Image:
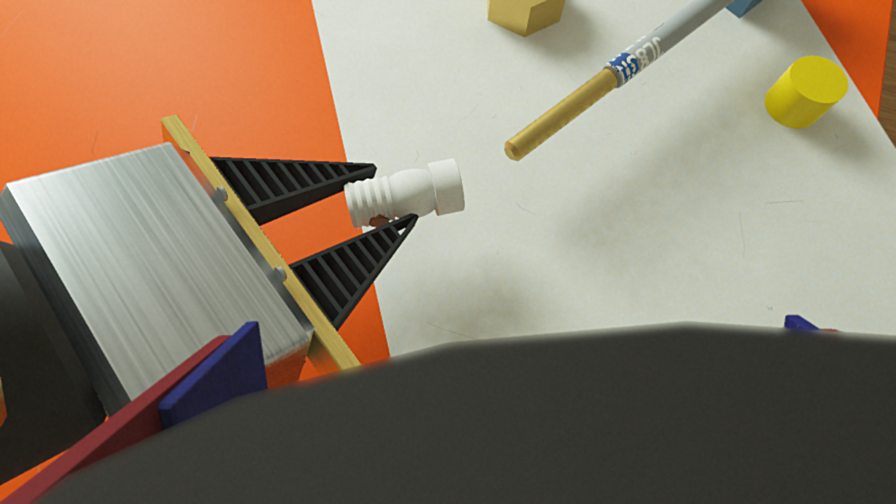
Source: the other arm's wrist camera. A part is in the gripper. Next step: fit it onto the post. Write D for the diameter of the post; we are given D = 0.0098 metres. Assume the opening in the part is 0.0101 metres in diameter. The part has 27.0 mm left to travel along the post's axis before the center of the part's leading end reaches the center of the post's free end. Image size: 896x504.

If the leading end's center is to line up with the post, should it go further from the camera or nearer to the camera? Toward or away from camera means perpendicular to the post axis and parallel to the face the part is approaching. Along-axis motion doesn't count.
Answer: Further
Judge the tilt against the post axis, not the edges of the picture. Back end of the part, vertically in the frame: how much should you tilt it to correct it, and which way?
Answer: 25°, down
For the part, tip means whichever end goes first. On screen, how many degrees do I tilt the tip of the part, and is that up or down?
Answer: 25°, up
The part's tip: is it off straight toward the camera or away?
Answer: Toward, by 9°.
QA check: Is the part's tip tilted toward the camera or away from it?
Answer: The tip is tilted 9° toward the camera.
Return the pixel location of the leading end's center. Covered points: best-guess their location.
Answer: (458, 184)
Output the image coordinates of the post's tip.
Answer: (509, 153)
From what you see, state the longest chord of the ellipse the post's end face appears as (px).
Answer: 15
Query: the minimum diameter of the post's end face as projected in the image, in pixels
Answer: 6
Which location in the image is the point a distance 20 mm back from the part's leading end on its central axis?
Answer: (408, 194)
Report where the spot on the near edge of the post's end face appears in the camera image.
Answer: (511, 151)
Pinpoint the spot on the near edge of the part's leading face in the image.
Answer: (461, 179)
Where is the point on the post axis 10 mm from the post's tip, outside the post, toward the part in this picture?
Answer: (491, 167)
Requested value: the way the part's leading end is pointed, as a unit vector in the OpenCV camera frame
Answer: [0.97, -0.21, 0.11]
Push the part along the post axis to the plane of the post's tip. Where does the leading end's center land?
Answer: (508, 147)
